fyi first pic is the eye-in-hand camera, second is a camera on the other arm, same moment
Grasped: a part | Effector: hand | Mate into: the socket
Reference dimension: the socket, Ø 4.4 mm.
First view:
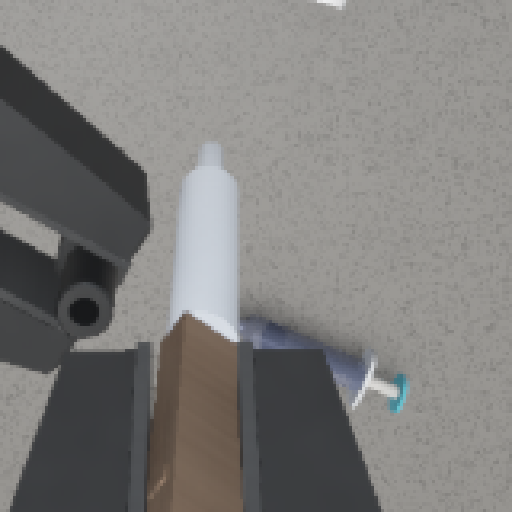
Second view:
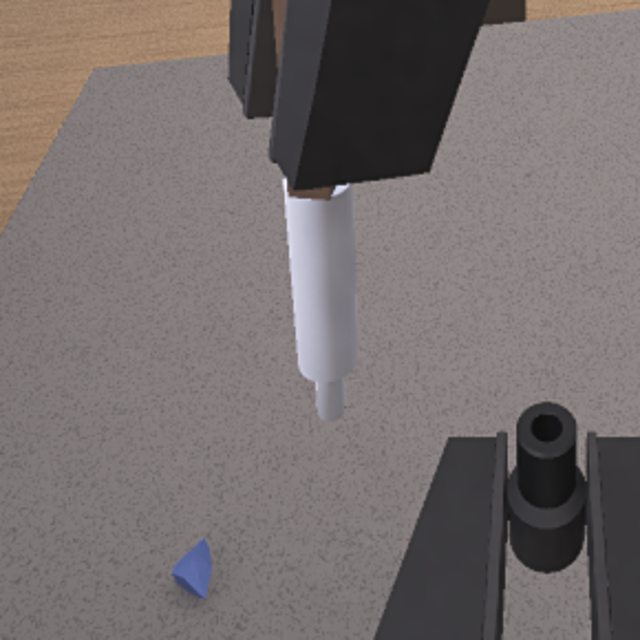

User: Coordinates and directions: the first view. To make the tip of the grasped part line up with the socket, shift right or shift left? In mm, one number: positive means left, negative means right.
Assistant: +16

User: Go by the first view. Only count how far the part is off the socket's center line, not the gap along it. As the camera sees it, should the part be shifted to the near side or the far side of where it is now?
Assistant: the far side

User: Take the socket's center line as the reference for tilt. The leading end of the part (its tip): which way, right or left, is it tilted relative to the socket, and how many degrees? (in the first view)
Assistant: Right, 2°

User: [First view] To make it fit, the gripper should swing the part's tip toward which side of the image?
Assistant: Left

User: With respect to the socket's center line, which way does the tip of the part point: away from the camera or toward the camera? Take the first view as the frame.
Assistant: toward

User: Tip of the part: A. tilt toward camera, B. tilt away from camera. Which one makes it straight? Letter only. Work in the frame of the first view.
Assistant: B

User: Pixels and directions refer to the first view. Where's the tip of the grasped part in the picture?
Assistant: [211, 153]

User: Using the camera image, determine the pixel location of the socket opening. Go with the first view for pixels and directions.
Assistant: [84, 312]

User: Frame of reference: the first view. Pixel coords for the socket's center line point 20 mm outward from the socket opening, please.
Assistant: [69, 404]

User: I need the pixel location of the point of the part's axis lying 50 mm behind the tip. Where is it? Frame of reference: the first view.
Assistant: [199, 415]

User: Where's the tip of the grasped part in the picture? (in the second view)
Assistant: [331, 410]

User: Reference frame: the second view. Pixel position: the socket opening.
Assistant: [546, 427]

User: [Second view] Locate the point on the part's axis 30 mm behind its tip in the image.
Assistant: [322, 244]

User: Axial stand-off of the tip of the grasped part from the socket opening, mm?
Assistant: 1 mm

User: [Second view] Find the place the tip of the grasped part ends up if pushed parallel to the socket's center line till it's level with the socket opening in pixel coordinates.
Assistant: [332, 414]

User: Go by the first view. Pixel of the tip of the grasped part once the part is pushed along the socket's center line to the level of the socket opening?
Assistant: [210, 151]

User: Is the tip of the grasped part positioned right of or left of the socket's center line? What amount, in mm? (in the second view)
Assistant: left, 29 mm

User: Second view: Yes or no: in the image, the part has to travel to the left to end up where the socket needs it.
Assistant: No
